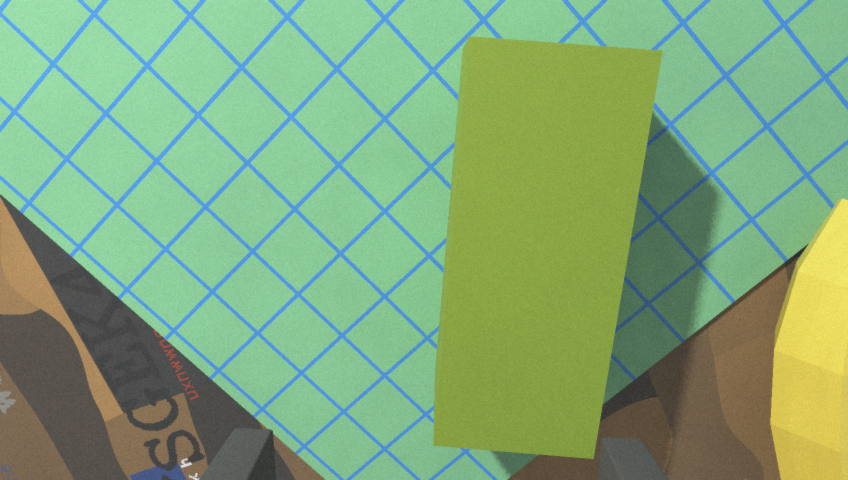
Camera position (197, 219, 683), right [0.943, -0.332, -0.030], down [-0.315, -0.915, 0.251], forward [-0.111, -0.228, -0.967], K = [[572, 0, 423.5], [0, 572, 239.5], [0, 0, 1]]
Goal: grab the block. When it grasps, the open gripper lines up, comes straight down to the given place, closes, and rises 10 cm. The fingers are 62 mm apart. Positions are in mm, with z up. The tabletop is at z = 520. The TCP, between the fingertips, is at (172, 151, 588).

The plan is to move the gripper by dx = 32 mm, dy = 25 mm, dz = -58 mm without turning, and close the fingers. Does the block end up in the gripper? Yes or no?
Yes

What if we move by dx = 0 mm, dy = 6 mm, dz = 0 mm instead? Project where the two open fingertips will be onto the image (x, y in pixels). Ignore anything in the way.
(263, 447) and (588, 455)

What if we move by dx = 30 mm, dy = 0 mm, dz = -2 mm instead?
(423, 423) and (750, 431)

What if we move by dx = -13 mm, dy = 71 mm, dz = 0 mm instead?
(40, 148) and (407, 152)

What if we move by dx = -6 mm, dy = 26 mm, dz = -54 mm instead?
(275, 277) and (500, 281)

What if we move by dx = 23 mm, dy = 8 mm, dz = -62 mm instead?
(395, 291) and (609, 295)
